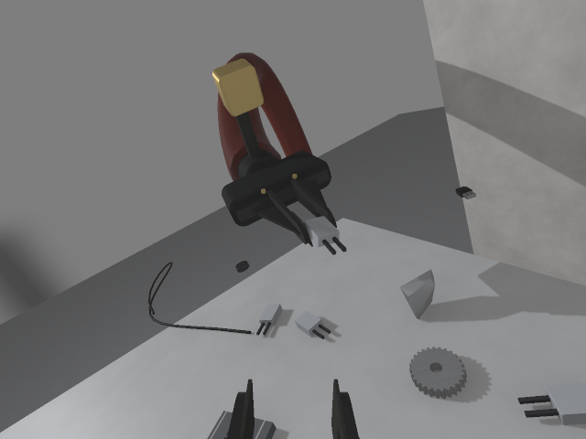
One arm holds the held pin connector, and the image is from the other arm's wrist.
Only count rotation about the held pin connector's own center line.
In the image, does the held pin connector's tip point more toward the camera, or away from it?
Toward

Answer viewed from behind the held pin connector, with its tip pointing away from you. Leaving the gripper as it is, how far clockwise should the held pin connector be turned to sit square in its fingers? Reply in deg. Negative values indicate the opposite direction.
16
